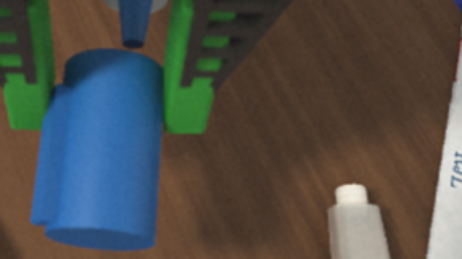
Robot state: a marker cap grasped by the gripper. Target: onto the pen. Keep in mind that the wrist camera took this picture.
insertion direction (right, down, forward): [0.06, -0.92, 0.40]
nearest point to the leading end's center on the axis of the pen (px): (131, 77)
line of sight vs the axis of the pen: 64°
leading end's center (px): (114, 69)
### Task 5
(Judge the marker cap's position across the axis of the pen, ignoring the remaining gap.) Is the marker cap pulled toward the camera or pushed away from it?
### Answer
pulled
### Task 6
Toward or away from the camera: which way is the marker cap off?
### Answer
Toward the camera
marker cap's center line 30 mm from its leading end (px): (99, 236)
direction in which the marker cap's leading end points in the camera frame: [0.09, -0.92, 0.39]
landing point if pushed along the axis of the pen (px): (116, 36)
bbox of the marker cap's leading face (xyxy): [64, 47, 165, 89]
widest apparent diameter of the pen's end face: 22 px
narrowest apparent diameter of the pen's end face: 10 px
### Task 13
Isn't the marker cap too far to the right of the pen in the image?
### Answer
No
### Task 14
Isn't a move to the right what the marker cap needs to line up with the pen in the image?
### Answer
Yes
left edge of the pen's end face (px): (122, 43)
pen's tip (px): (133, 44)
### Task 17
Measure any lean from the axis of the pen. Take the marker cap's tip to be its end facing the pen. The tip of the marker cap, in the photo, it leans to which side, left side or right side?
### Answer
right
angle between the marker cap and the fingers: 99°
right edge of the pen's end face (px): (144, 45)
